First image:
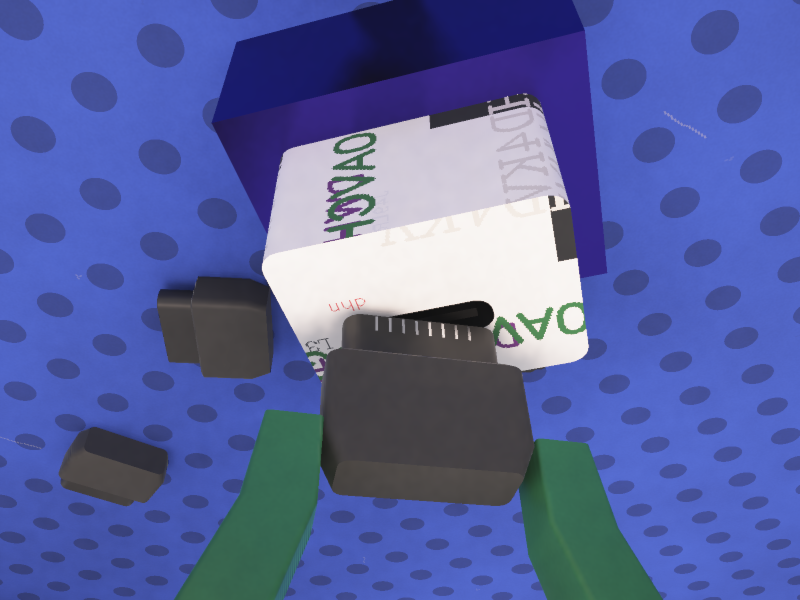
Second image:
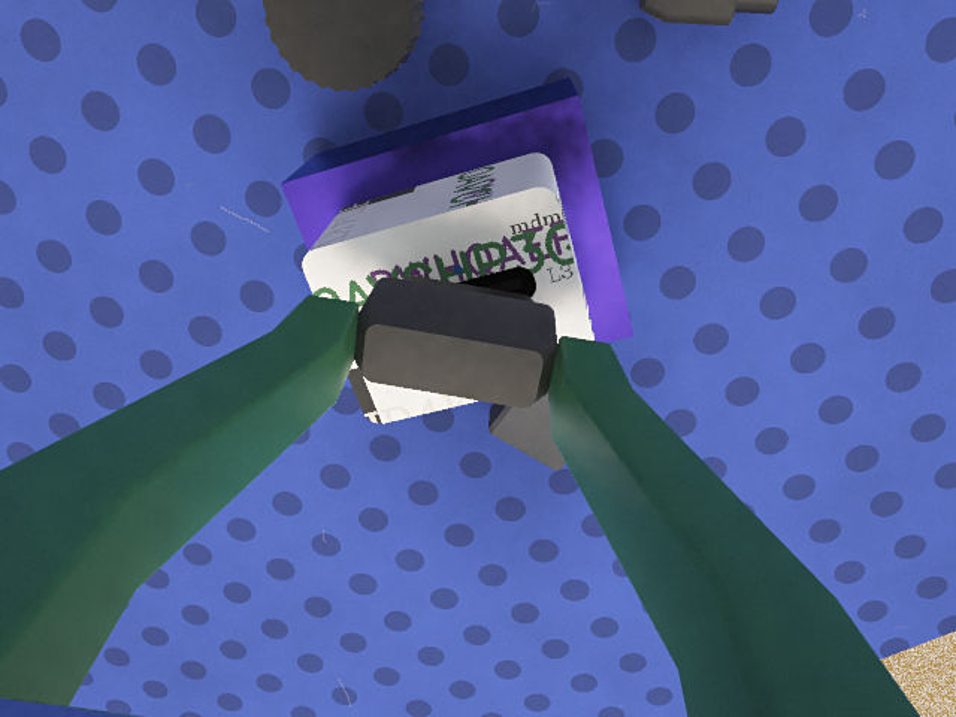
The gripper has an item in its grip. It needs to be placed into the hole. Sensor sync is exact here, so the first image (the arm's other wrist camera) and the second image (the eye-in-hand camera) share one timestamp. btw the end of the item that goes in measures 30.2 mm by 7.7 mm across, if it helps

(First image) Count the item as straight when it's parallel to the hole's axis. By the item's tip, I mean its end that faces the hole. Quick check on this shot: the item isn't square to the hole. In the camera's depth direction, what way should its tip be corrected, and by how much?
Away from the camera, 2°
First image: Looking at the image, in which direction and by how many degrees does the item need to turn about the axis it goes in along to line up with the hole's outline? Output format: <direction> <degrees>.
counterclockwise 26
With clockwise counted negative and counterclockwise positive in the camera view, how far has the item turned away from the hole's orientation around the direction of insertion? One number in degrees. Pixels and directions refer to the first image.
-26°
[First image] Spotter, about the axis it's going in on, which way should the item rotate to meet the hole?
Counterclockwise
